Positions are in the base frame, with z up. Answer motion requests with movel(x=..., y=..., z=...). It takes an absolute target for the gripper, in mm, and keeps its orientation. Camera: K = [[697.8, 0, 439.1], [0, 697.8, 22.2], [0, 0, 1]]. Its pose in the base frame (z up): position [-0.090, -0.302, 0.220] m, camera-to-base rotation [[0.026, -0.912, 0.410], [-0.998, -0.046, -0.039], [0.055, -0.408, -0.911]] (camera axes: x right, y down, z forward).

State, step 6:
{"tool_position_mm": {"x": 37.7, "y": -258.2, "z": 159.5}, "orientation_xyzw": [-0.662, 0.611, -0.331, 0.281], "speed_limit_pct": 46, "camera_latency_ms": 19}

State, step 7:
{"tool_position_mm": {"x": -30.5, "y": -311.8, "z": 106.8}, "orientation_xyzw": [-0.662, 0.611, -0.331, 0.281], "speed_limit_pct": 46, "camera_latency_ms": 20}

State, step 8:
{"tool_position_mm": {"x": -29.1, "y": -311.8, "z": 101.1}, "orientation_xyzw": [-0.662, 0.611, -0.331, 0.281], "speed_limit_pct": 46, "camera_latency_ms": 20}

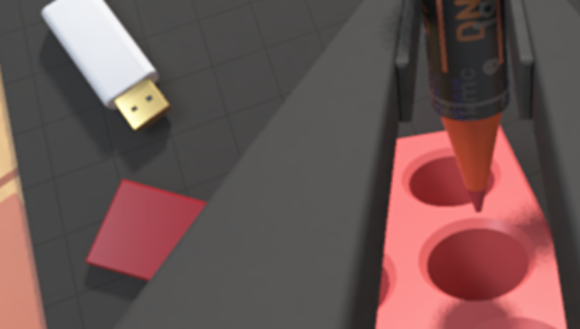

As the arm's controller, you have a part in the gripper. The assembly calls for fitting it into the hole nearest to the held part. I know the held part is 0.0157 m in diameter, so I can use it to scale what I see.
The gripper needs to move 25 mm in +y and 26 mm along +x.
movel(x=-3.1, y=-286.8, z=101.1)

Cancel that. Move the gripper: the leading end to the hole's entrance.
movel(x=-37.4, y=-312.6, z=90.2)
